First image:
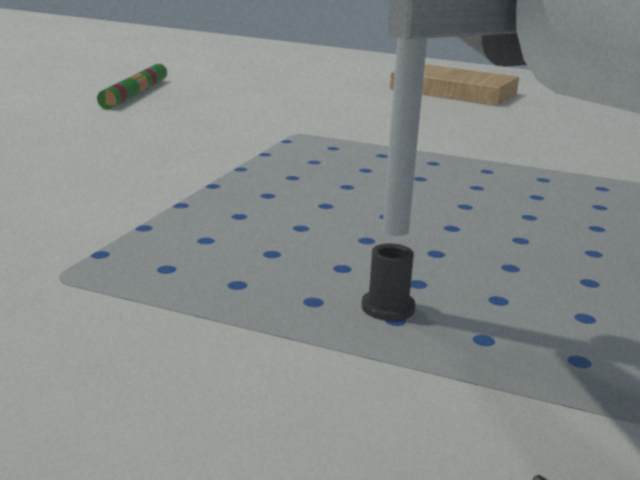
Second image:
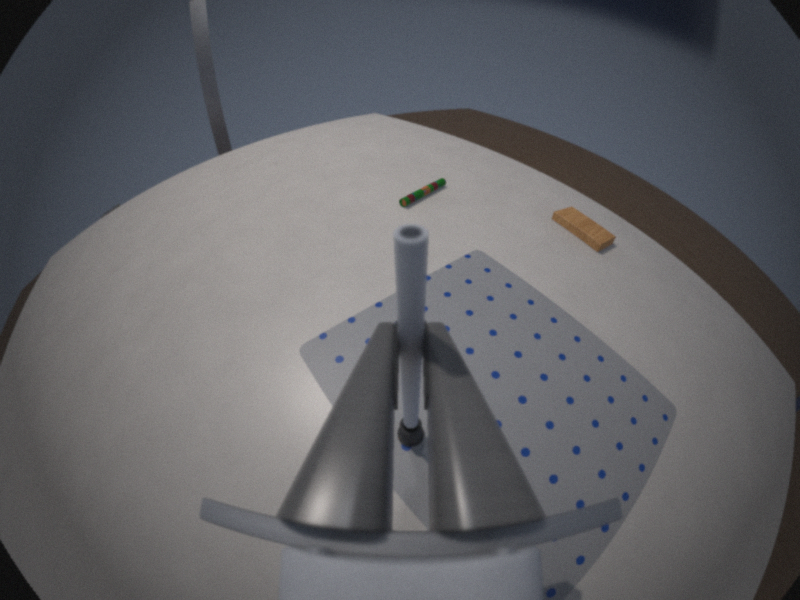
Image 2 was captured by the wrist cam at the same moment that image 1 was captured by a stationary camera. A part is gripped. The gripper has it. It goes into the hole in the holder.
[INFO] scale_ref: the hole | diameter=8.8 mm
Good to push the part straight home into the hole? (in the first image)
Yes. It's lined up and straight, so slide it straight in.
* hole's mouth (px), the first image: (392, 251)
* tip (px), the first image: (395, 230)
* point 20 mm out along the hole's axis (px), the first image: (398, 188)
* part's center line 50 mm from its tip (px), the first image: (410, 59)
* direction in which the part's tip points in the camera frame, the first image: [-0.04, 0.92, 0.40]
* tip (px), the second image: (410, 421)
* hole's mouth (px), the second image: (410, 424)
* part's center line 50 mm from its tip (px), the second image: (410, 379)
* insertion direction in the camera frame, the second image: [0.00, 0.67, 0.74]
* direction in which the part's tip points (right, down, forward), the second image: [0.00, 0.67, 0.74]
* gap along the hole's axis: 7.0 mm
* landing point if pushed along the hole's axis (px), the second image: (410, 425)
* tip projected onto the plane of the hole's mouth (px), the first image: (393, 252)

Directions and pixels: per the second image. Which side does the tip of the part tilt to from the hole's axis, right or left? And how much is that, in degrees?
0 deg
